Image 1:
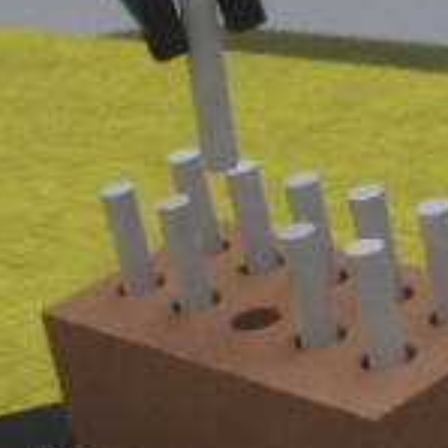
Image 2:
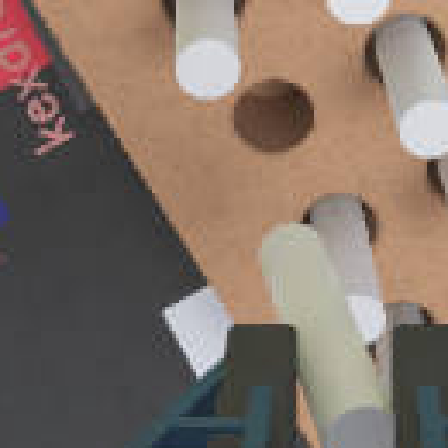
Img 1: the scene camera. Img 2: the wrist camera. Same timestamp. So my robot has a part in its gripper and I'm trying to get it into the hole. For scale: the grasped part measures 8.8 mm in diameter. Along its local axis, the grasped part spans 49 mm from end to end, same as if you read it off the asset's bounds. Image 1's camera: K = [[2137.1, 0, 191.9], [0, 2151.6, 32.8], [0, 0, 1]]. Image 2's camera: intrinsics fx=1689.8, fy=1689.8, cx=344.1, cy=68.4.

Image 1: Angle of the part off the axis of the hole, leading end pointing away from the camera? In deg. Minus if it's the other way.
-5
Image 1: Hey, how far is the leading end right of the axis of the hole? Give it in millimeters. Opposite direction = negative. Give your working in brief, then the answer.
Leading end at (221, 167), hole at (255, 317)
Gap along the axis ≈ 39.9 mm
Pushed straight in, it lands at (256, 318)
Its miss has a component of 0.5 px right
Scale that way ≈ 4.09 px/mm
Offset = 0.5 / 4.09 = 0.1 mm
Answer: 0.1
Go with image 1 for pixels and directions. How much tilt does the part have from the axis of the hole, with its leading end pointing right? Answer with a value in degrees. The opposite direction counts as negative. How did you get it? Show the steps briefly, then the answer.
Leading end at (221, 167)
30 mm back along its center line: (203, 45)
If it were straight, that would be at (193, 50)
The difference has a component of 10.5 px right
At about 4.24 px/mm, that's 10.5 / 4.24 = 2.5 mm
Its back end leans asin(2.5 / 30) = 5° that way, so its leading end points left
Answer: -5
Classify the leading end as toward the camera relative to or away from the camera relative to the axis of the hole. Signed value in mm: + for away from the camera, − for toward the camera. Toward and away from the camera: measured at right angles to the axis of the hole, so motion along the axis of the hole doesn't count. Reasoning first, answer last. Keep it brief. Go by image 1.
Image 1: leading end at (221, 167), hole at (255, 317)
Image 2: leading end at (290, 249), hole at (274, 118)
Let g be the gap along the axis, d the offset away from image 1's camera, and s the offset to the right in image 1
s ≈ 0.1 mm
In image 1 it looks 36.2 mm out along the axis: 0.91 g + 0.41 d = 36.2
In image 2 it looks 17.8 mm out along the axis: 0.43 g - 0.87 d + 0.25 s = 17.8
Solving: g = 40.1 mm, d = -0.6 mm
Answer: -0.6
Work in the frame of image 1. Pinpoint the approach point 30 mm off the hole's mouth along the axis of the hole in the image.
(229, 205)
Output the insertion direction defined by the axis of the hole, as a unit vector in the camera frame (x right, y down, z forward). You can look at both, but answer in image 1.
[0.22, 0.93, 0.28]
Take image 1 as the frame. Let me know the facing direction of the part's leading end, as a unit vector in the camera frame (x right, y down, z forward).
[0.14, 0.97, 0.19]
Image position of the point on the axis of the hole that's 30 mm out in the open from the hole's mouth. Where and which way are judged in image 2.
(285, 209)
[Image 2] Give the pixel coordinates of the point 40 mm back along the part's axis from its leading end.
(346, 399)
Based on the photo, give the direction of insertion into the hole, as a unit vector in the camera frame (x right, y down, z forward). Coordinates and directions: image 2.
[-0.09, -0.40, 0.91]
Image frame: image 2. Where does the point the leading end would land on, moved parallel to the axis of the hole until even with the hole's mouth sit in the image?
(274, 123)
